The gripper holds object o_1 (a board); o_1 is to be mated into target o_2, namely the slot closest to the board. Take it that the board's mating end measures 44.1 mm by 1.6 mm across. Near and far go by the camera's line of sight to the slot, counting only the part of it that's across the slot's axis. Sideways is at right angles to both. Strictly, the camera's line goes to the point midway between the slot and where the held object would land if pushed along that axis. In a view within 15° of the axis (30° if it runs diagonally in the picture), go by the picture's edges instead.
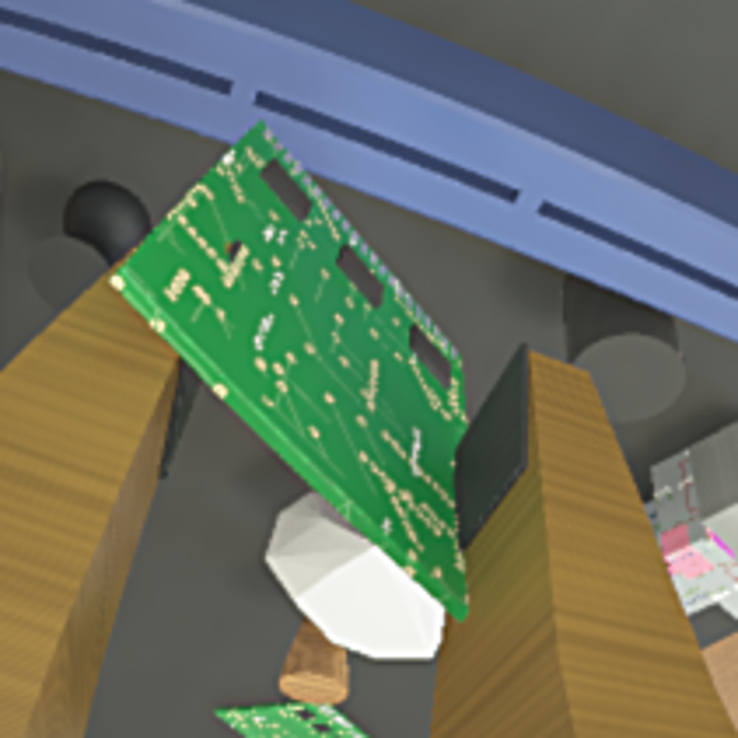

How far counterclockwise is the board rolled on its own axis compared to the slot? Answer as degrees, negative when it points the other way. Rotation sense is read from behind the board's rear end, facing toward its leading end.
-30
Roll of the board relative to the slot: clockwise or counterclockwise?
clockwise
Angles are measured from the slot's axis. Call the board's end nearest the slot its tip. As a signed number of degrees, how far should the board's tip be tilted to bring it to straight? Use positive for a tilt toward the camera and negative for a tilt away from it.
+15°
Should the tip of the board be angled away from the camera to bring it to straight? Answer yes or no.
no
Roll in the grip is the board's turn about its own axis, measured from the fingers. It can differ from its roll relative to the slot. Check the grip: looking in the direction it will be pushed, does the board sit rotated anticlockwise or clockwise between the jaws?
It sits rotated clockwise between the jaws.
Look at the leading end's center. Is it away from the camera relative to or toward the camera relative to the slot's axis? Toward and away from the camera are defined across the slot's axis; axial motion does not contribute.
away
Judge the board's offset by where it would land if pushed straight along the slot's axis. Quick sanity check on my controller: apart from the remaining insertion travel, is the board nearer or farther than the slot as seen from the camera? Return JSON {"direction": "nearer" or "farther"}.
{"direction": "farther"}
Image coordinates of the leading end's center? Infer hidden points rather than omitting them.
(360, 245)
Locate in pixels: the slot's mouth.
(387, 146)
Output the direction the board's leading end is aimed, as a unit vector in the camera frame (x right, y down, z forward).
[-0.12, -0.51, 0.85]
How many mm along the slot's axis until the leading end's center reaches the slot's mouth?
24.0 mm
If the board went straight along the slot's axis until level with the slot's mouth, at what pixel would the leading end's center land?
(383, 164)
